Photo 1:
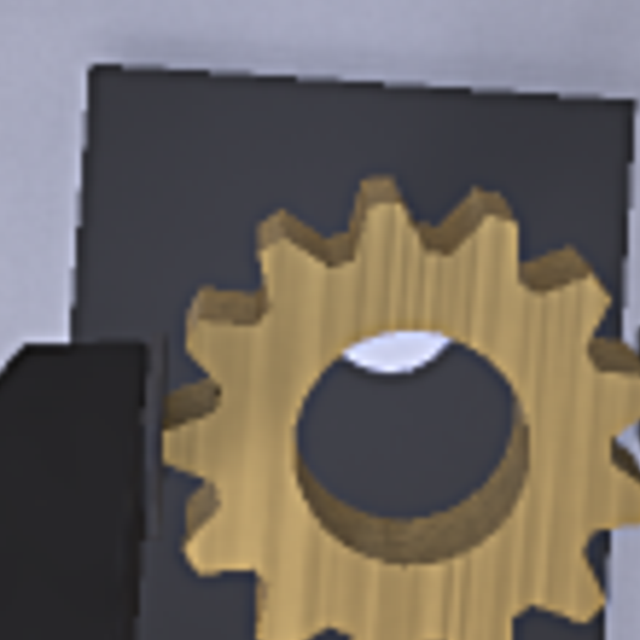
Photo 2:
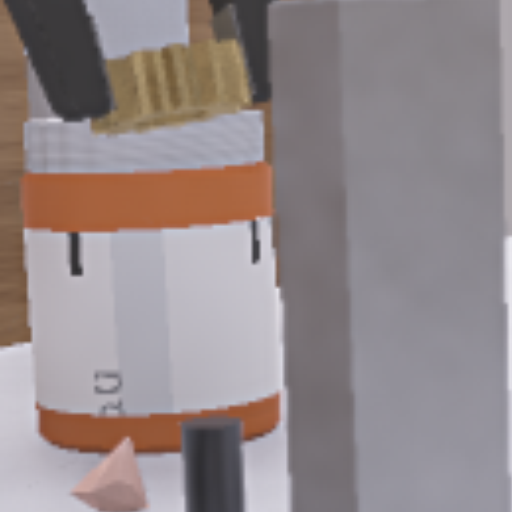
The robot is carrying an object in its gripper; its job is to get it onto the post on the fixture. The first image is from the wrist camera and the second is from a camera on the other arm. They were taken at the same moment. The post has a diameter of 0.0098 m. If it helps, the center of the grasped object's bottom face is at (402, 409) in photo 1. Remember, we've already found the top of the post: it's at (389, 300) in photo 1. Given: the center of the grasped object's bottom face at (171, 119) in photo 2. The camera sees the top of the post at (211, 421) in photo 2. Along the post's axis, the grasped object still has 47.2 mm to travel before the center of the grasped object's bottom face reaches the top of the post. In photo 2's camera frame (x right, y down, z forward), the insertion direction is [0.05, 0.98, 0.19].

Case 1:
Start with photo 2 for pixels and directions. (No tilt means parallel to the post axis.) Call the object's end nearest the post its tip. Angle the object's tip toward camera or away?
away
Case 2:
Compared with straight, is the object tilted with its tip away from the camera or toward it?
It's tilted with its tip toward the camera.
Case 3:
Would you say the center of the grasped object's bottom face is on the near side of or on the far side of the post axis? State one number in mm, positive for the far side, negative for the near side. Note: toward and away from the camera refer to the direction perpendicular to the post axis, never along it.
5
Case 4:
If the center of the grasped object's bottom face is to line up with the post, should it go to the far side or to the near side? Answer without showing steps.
near side
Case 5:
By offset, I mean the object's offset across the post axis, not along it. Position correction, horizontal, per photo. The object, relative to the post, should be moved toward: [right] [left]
Right
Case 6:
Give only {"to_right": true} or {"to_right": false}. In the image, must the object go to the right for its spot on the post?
{"to_right": true}
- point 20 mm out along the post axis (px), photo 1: (393, 296)
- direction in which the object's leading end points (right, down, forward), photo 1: [0.02, -0.10, 0.99]
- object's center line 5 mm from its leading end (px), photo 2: (165, 87)
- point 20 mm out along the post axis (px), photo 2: (204, 295)
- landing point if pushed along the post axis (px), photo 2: (188, 416)
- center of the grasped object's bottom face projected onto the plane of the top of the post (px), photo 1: (391, 394)
